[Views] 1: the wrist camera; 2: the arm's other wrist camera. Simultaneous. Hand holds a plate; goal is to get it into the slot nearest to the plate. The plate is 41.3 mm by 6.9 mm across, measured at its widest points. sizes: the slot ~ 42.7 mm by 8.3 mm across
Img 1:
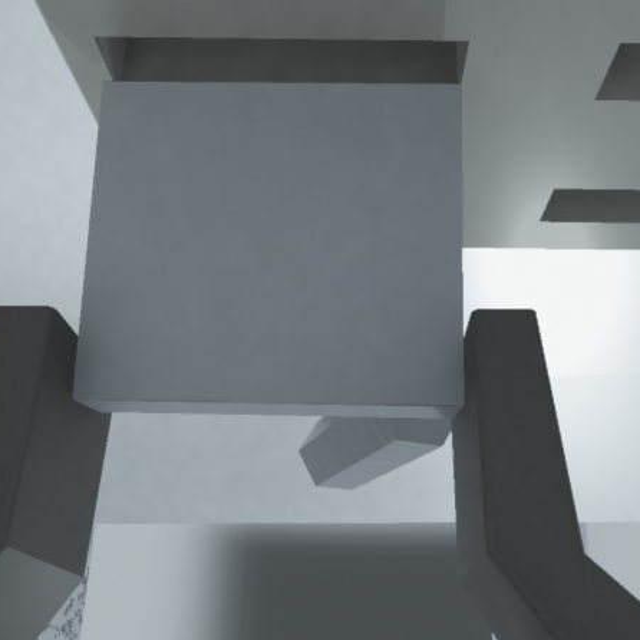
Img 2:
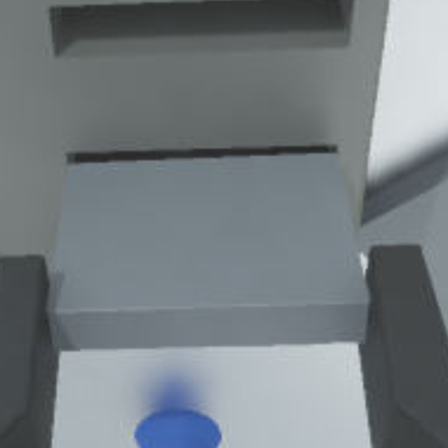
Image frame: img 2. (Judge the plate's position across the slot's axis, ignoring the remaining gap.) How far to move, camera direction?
1.3 mm away from the camera.
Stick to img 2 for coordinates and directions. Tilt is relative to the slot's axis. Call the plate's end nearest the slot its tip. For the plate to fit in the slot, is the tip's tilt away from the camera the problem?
Yes
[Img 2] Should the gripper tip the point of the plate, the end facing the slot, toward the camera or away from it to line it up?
Toward the camera
